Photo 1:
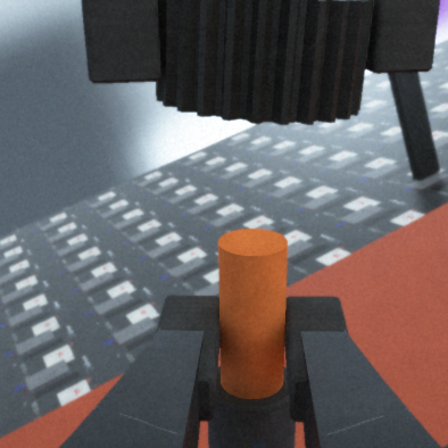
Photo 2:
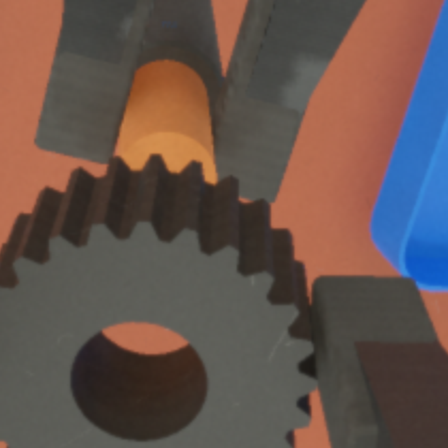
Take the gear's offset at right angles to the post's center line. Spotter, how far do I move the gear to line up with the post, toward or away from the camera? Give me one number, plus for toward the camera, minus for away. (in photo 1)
+4 mm
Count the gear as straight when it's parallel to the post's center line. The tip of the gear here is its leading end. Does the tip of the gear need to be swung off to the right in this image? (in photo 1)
Yes.
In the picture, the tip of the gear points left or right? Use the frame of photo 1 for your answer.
left
